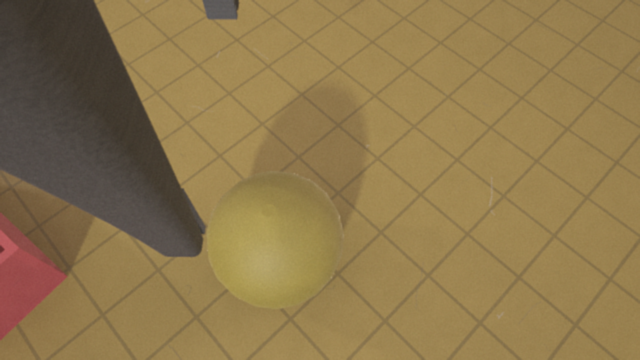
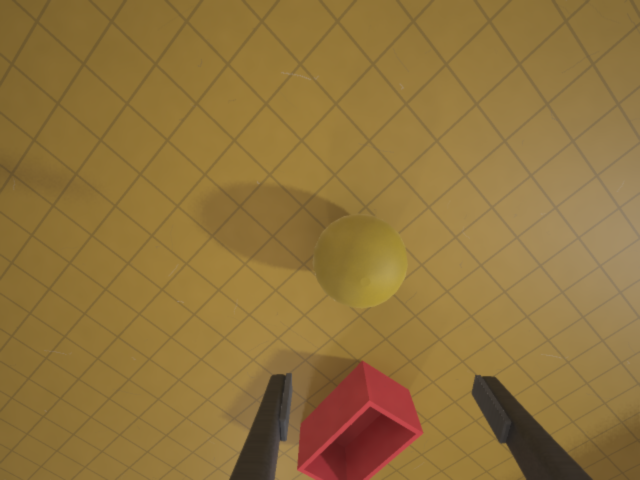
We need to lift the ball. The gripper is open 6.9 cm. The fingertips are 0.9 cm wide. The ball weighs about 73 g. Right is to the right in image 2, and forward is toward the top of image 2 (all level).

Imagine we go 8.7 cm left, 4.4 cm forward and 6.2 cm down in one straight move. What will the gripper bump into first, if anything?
Nothing
